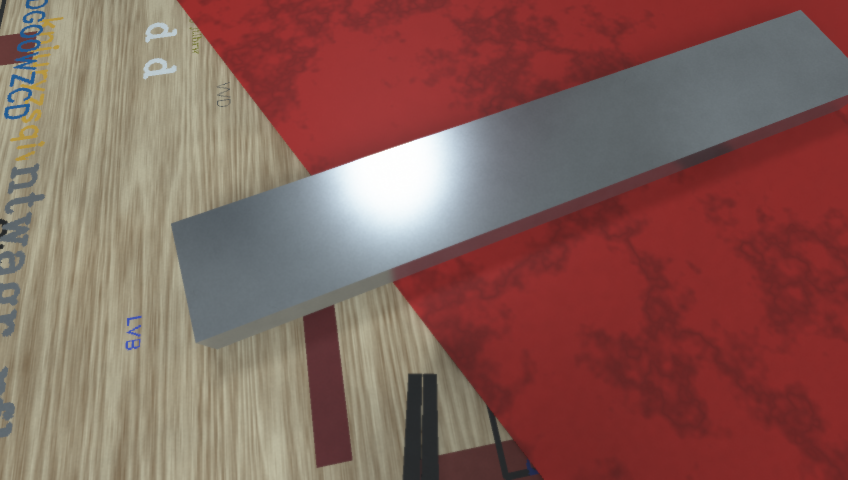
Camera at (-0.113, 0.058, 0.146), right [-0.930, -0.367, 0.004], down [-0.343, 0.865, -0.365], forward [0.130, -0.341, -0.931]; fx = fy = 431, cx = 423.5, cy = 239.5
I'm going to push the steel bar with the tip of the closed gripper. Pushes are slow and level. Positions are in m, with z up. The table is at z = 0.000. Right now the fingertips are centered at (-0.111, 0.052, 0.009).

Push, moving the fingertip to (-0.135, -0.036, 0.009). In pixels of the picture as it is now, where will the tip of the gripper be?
(575, 173)

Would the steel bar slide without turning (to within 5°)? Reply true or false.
true

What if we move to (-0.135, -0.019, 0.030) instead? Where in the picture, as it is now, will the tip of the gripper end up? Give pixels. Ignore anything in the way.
(584, 185)

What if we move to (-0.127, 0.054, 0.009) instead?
(472, 414)

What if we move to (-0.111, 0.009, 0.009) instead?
(469, 259)

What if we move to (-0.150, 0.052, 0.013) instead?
(552, 439)

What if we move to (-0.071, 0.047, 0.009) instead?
(313, 320)
